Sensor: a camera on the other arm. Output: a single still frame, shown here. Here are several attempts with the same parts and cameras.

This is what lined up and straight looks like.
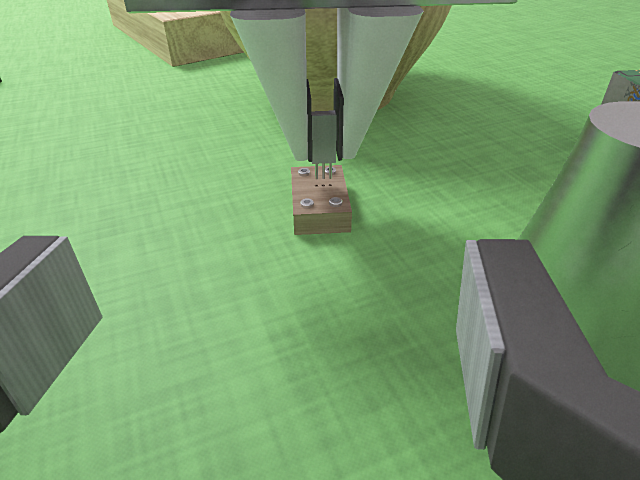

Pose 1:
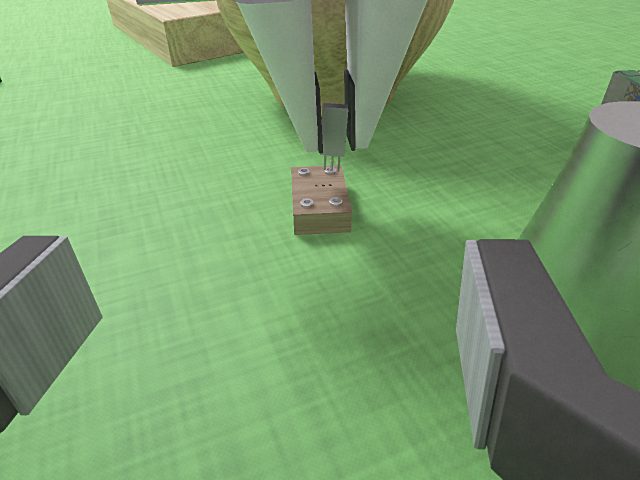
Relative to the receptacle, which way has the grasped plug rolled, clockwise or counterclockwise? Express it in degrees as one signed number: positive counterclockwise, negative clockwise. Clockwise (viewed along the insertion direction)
-10
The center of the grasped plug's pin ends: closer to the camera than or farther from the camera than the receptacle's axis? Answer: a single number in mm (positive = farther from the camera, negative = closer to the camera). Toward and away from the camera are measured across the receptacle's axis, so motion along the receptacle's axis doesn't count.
1.4
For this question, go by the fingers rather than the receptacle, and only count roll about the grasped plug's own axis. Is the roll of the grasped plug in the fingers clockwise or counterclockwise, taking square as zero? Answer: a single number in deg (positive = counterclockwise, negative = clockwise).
-10
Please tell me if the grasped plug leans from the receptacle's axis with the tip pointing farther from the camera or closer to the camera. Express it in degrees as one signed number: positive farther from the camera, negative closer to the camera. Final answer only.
4
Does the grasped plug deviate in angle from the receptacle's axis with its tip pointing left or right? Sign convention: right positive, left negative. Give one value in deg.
-3
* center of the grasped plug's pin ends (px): [331, 170]
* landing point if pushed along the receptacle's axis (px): [331, 183]
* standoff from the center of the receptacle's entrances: 5.5 mm

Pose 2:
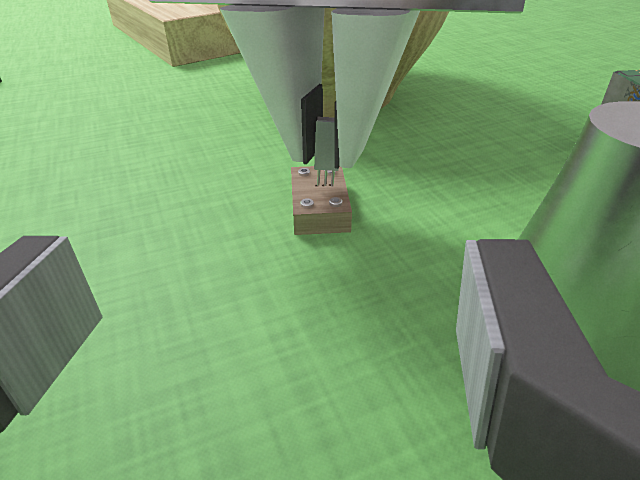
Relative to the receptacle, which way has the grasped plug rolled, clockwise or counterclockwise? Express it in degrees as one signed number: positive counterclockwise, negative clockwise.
-6
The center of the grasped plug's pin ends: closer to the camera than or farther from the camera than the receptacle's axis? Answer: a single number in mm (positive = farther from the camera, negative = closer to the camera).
-3.9
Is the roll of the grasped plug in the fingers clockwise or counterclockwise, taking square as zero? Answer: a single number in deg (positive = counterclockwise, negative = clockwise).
17
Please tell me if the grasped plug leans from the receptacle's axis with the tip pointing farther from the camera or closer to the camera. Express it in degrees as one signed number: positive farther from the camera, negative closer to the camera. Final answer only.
0
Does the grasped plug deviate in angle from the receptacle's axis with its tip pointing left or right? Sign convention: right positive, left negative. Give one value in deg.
-3
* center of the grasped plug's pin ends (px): [325, 185]
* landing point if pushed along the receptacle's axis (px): [325, 190]
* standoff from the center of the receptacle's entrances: 2.3 mm
